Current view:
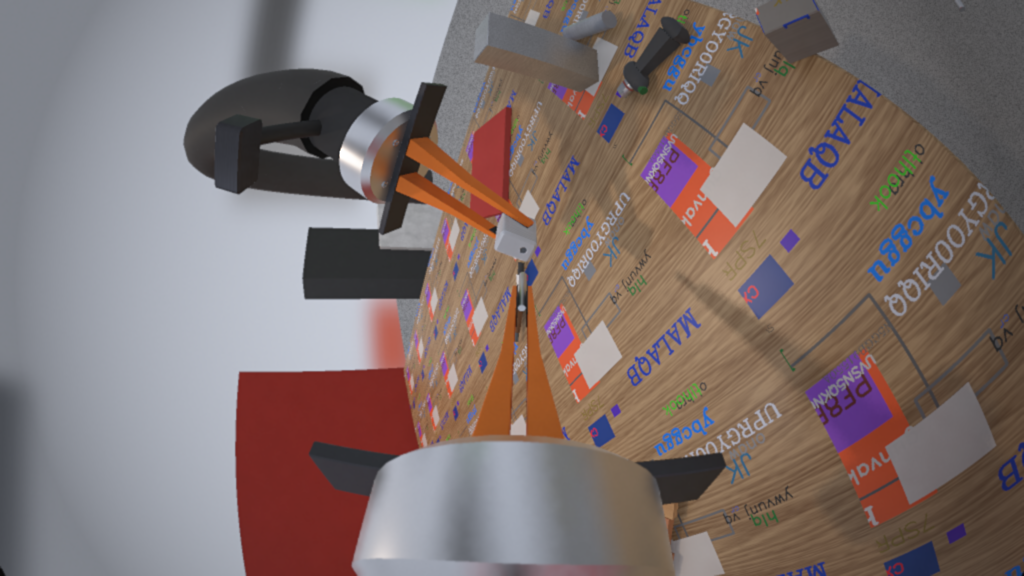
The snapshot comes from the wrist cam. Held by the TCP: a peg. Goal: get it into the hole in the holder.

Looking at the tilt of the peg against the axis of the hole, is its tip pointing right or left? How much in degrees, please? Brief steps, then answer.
Tip at (522, 274)
20 mm back along its center line: (522, 297)
If it were straight, that would be at (522, 297)
The difference has a component of 0.2 px left
At about 1.95 px/mm, that's 0.2 / 1.95 = 0.1 mm
Its rear end leans asin(0.1 / 20) = 0° that way
Answer: 0°
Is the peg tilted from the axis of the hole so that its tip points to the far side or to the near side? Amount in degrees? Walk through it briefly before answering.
Tip at (522, 274)
20 mm back along its center line: (522, 297)
If it were straight, that would be at (522, 297)
The difference has a component of 0.1 px to the near side
At about 1.53 px/mm, that's 0.1 / 1.53 = 0.1 mm
Its rear end leans asin(0.1 / 20) = 0° that way
Answer: 0°
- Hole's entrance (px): (523, 250)
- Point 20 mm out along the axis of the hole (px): (522, 268)
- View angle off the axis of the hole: 31°
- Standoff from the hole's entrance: 26.1 mm
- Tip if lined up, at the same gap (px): (522, 274)
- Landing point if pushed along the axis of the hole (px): (523, 250)
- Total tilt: 0°
